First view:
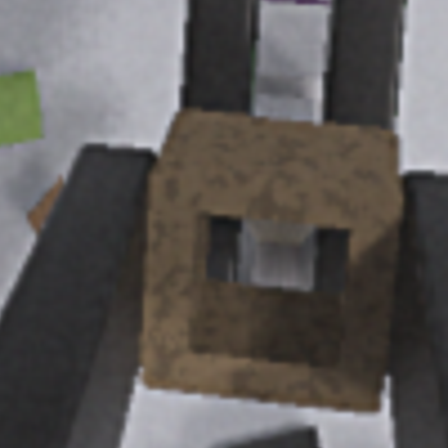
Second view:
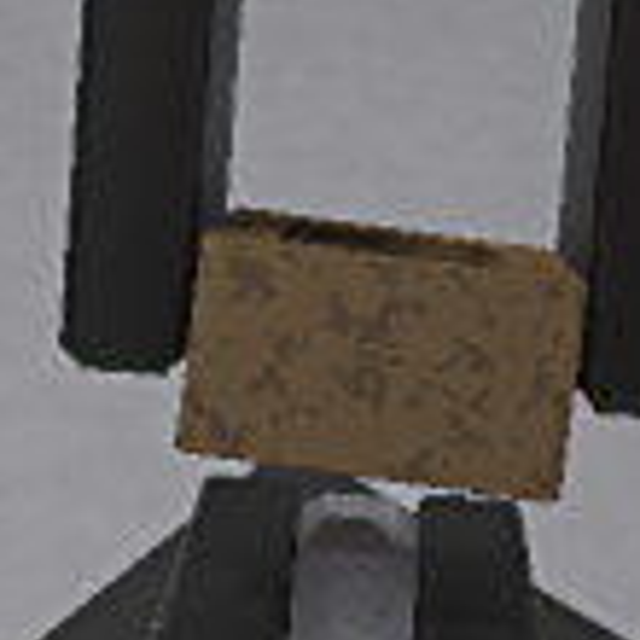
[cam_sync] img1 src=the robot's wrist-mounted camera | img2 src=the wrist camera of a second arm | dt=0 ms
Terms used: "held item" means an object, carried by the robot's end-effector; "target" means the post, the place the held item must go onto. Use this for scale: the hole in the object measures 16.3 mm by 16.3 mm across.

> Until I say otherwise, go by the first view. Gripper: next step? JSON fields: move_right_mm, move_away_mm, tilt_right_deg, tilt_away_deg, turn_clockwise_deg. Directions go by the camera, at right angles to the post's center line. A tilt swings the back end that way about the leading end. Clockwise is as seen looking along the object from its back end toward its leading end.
{"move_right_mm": 0.0, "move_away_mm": 9.0, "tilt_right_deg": 3, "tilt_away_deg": -4, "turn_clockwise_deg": 0}

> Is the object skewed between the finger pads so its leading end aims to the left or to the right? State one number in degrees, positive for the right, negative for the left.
2.8

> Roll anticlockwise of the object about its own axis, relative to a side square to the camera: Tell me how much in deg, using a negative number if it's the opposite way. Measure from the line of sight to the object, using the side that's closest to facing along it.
4.6

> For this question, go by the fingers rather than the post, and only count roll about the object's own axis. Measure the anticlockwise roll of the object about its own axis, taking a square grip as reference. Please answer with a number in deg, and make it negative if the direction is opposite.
0.1
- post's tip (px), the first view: [276, 264]
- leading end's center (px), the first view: [279, 223]
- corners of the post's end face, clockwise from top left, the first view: [256, 241], [300, 244], [296, 286], [253, 283]
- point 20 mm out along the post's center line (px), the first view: [271, 349]
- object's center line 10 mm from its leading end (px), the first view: [271, 269]
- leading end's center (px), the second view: [368, 437]
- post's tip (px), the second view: [360, 506]
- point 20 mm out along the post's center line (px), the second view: [381, 259]
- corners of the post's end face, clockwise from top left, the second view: [328, 492], [394, 498], [394, 521], [325, 515]
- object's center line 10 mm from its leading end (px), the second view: [386, 303]
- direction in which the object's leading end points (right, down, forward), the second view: [-0.13, 0.99, -0.01]
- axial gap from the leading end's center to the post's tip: 0.008 m
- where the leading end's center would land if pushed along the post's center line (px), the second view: [359, 547]
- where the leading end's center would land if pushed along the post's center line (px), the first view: [280, 194]
